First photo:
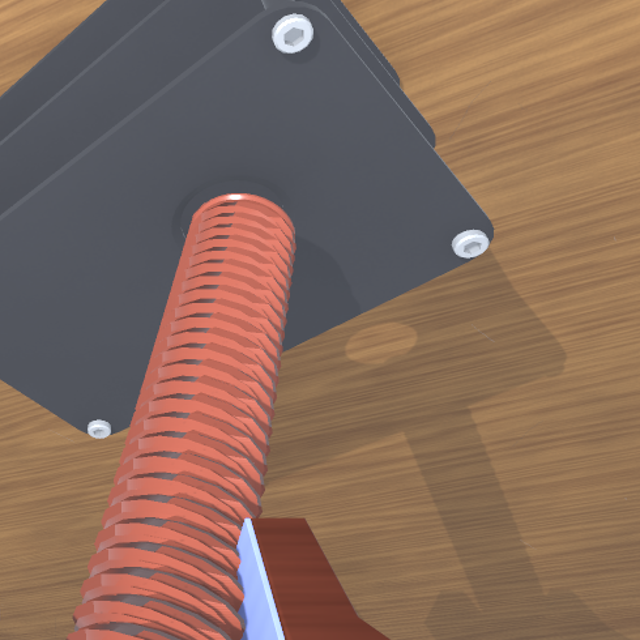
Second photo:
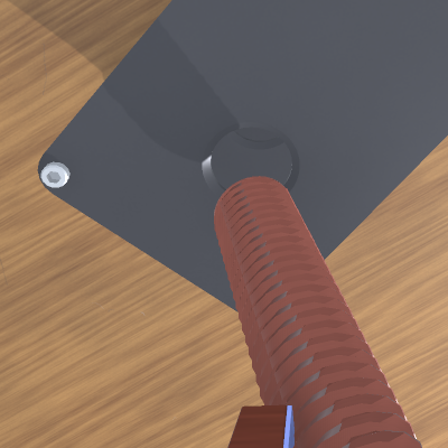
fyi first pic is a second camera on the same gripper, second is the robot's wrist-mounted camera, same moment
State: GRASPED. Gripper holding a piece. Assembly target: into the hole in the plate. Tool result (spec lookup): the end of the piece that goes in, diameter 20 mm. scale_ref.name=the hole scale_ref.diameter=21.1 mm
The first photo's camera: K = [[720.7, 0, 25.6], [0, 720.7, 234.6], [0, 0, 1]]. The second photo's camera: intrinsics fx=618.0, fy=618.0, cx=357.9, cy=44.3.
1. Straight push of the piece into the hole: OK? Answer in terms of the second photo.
No. Tilt the piece's tail end 15° left and 4° to the far side, pivoting on its tip. Move the piece 0.002 m left and 0.006 m to the near side. Then push it straight in.
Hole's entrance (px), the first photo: (232, 223)
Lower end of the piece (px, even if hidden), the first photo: (242, 232)
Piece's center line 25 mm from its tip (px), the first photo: (222, 324)
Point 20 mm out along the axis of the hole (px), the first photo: (247, 292)
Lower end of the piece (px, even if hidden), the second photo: (252, 210)
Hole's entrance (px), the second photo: (251, 166)
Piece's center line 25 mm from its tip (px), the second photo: (277, 271)
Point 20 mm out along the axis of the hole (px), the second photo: (244, 208)
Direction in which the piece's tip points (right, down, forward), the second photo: [-0.35, -0.27, 0.89]
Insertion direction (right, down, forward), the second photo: [-0.09, -0.30, 0.95]
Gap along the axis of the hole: 0.010 m
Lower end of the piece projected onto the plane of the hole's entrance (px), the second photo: (255, 188)
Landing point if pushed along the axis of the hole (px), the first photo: (235, 198)
